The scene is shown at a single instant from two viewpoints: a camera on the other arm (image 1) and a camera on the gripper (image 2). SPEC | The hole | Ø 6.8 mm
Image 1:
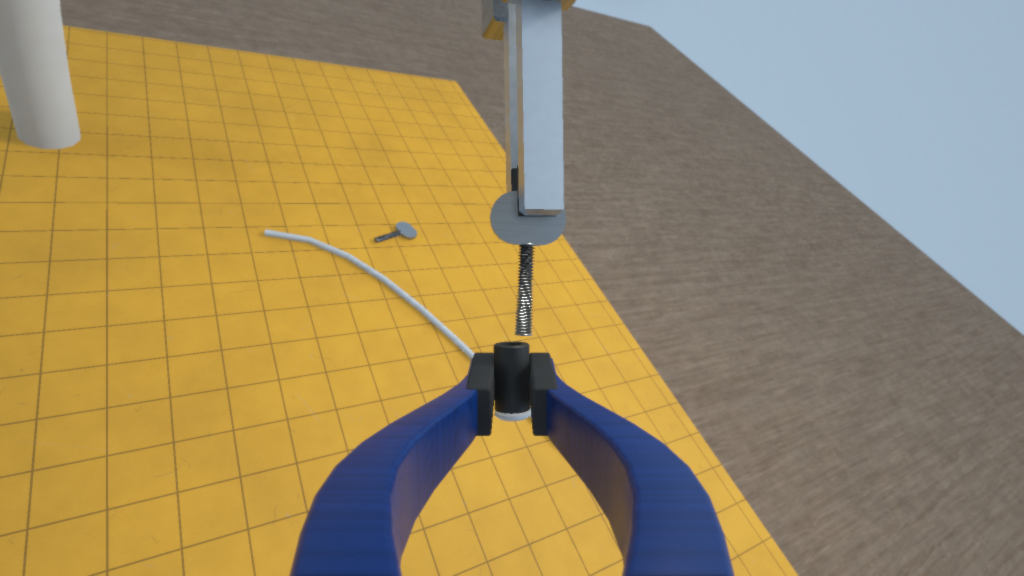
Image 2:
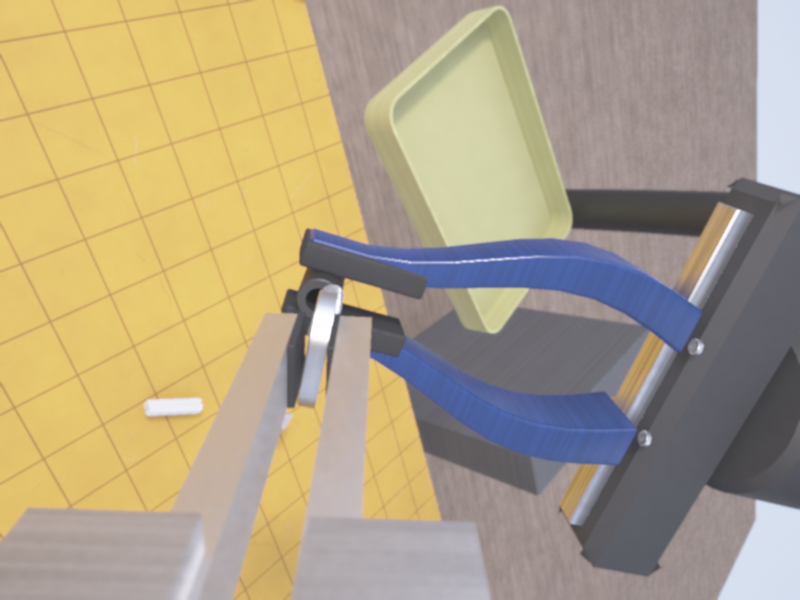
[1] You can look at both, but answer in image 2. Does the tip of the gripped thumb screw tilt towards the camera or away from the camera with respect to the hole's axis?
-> Away

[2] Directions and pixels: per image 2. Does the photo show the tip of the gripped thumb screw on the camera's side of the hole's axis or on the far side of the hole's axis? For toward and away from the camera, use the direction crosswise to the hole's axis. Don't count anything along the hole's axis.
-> Camera's side

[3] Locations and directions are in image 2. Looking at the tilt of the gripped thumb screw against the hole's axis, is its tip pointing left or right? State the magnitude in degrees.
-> Right, 1 degree

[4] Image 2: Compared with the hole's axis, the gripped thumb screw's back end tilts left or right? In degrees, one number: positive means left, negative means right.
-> 1

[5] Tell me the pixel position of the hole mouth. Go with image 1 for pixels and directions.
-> (511, 343)

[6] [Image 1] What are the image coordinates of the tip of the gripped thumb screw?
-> (523, 334)

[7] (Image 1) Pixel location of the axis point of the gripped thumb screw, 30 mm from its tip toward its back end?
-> (526, 242)

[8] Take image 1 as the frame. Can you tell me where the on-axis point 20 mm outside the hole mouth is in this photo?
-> (510, 283)

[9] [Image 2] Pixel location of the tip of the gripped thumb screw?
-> (332, 294)

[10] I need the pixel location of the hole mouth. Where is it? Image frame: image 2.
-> (318, 300)

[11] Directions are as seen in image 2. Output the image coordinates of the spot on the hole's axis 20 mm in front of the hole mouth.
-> (309, 330)

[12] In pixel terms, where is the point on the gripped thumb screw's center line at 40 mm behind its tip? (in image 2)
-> (316, 354)

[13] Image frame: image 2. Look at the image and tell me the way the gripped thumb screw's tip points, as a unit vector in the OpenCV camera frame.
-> [-0.03, -0.31, 0.95]

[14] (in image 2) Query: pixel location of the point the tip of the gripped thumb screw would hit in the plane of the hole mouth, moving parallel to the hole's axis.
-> (333, 290)

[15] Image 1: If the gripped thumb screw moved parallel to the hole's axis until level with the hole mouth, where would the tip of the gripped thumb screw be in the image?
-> (523, 345)
